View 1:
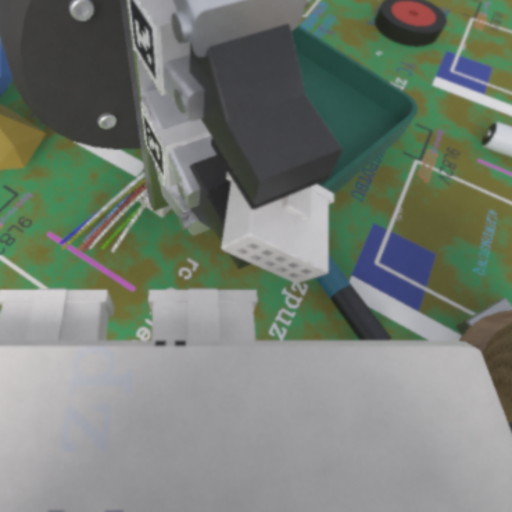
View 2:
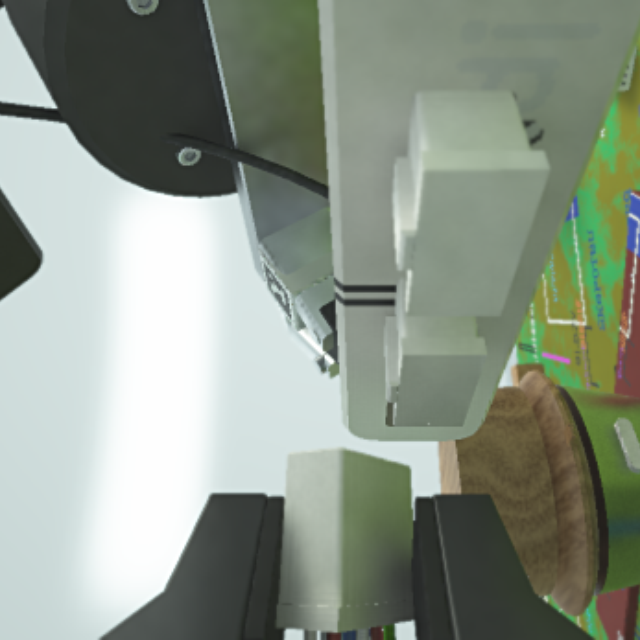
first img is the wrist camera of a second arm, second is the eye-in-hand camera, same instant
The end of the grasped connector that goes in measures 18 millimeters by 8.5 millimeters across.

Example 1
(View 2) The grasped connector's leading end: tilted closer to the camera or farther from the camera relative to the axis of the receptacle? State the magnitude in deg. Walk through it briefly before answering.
Leading end at (352, 459)
10 mm back along its center line: (352, 549)
If it were straight, that would be at (352, 547)
The difference has a component of 3.6 px farther from the camera
At about 2.0 px/mm, that's 3.6 / 2.0 = 1.8 mm
Its rear end leans asin(1.8 / 10) = 10° that way, so its leading end points closer to the camera
=> closer, 10°
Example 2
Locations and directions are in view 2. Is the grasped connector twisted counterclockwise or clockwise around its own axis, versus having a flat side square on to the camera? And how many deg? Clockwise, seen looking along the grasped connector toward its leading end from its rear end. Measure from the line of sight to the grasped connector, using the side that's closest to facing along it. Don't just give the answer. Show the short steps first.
Across its leading end, its midline runs from (325, 461) to (380, 456)
Square to the camera, that would run from (320, 459) to (385, 459)
So it's rolled about 32° counterclockwise
=> counterclockwise, 32°
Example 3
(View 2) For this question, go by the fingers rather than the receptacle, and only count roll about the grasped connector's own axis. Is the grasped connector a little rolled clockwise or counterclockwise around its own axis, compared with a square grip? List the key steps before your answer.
Across its leading end, its midline runs from (325, 461) to (380, 456)
Square in the fingers, that would run from (320, 459) to (385, 459)
So it's rolled about 31° counterclockwise
=> counterclockwise
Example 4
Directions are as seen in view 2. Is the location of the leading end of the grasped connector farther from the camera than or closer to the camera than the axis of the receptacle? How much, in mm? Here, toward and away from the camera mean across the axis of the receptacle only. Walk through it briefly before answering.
View 2: leading end at (352, 459), receptacle at (413, 404)
View 1: leading end at (274, 261), receptacle at (356, 356)
Let g be the gap along the axis, d the offset away from view 2's camera, and s the offset to the right in view 2
s ≈ -9.2 mm
In view 2 it looks 6.4 mm out along the axis: 0.92 g + 0.39 d + 0.02 s = 6.4
In view 1 it looks -10.1 mm across the axis (right is positive): 0.92 d - 0.4 s = -10.1
Solving: g = 13.5 mm, d = -15.0 mm
=> closer, 15.0 mm
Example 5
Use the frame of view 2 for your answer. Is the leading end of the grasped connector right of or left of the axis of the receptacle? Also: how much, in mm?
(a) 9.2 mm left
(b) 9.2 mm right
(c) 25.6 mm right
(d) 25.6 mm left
a
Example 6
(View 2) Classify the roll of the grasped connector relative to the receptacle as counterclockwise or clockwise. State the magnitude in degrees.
counterclockwise, 31°
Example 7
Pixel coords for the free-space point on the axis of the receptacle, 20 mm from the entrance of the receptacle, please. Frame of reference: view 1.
(334, 252)
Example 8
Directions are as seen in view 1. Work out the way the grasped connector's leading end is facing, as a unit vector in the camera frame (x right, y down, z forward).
[-0.18, 0.81, -0.56]
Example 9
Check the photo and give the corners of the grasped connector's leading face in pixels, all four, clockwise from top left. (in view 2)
(284, 452), (342, 446), (412, 465), (360, 469)
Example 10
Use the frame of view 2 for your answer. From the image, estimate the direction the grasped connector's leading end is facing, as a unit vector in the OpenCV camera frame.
[0.01, -0.84, 0.55]
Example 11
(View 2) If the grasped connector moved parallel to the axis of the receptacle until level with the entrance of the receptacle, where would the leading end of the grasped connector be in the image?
(353, 363)
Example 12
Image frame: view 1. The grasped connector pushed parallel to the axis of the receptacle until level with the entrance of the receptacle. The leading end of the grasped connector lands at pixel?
(285, 342)
